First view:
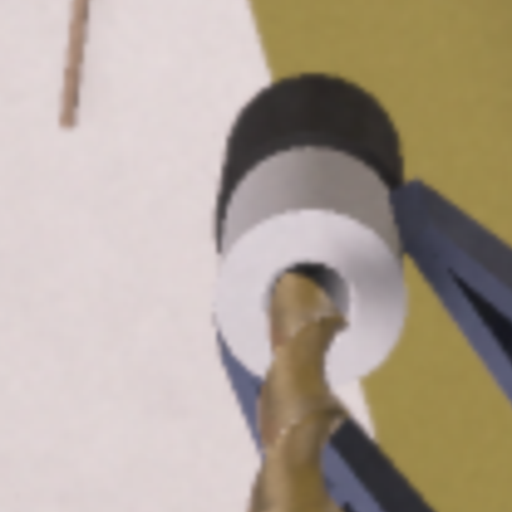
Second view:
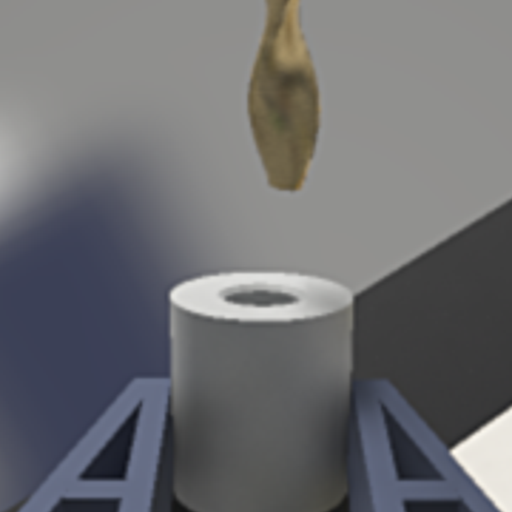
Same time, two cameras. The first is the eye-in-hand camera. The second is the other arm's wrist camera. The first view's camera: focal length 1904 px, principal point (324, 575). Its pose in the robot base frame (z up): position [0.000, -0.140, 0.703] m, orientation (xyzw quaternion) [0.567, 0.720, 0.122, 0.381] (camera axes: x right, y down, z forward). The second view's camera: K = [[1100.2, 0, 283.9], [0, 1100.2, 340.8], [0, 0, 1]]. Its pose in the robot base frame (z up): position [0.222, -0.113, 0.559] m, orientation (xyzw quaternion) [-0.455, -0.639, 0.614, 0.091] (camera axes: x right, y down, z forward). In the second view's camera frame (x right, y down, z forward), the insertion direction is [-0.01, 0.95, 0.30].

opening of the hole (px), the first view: (310, 302)
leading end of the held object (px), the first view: (310, 302)
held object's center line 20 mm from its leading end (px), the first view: (305, 378)
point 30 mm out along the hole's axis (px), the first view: (308, 405)
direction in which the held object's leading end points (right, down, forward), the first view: [0.02, -0.51, 0.86]
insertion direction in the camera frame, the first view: [0.00, -0.48, 0.88]
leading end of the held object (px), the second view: (285, 184)
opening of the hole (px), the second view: (262, 294)
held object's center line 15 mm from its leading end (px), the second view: (283, 59)
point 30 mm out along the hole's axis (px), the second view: (264, 41)
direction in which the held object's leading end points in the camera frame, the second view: [0.02, 0.95, 0.32]
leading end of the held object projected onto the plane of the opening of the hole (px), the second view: (283, 286)
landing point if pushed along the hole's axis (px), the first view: (311, 263)
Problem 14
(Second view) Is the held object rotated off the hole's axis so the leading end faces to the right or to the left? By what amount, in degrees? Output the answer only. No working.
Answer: 1.7° right
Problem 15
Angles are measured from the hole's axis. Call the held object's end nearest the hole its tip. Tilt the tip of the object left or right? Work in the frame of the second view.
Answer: Left
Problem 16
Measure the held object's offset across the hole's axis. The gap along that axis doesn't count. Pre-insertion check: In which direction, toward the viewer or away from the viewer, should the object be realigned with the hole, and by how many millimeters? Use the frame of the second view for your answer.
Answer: Toward the viewer, 4 mm
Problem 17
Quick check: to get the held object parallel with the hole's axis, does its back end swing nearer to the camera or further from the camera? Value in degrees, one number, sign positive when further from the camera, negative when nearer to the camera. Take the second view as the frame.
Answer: 1.0
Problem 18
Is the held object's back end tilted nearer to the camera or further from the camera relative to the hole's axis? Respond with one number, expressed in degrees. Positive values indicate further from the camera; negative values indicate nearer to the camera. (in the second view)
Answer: -1.0
